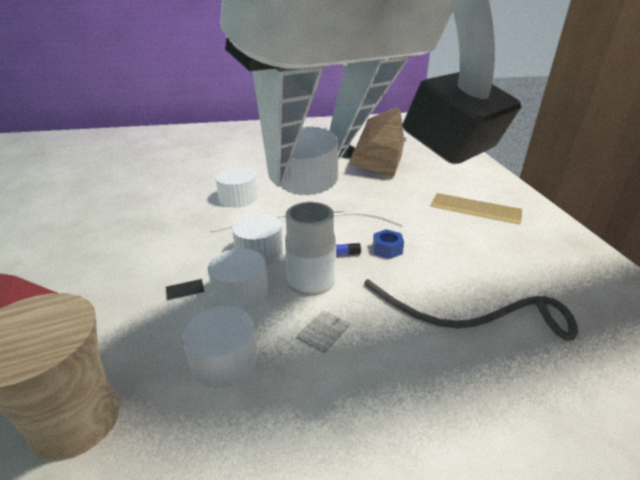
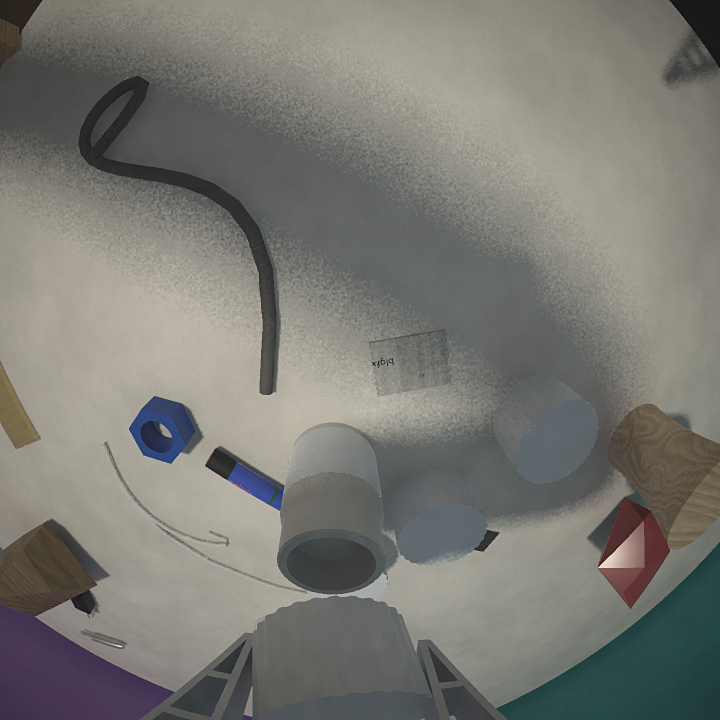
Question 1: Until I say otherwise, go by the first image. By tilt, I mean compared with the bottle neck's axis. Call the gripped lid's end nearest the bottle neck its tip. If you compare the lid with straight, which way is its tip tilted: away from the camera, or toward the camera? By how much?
Away from the camera, 9 degrees

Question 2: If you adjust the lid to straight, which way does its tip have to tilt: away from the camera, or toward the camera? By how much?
Toward the camera, 9 degrees

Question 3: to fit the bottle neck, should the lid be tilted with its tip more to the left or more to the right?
left

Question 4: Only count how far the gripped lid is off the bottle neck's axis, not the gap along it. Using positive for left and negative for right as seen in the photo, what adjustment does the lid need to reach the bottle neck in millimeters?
-0.7 mm

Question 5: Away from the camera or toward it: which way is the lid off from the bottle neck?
away
